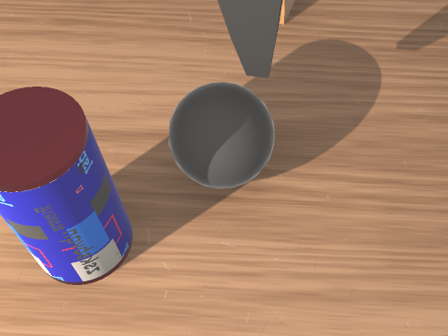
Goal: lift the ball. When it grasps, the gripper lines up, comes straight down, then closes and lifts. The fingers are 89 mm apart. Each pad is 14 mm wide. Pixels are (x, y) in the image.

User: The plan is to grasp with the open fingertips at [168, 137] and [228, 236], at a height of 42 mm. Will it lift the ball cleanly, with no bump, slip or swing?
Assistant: No
